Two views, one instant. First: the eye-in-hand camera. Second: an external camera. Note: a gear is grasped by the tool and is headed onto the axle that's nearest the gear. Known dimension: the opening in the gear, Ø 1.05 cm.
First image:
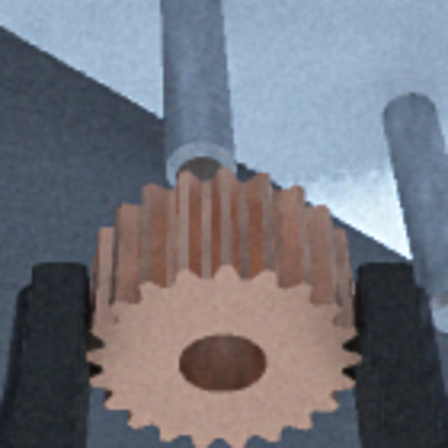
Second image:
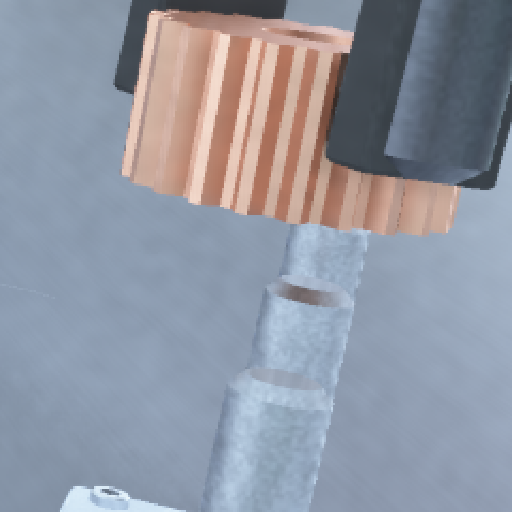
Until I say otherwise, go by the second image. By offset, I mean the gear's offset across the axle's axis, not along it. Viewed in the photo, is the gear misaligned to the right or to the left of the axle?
Left
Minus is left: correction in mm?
5 mm
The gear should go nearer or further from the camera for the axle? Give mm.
Further, 6 mm.
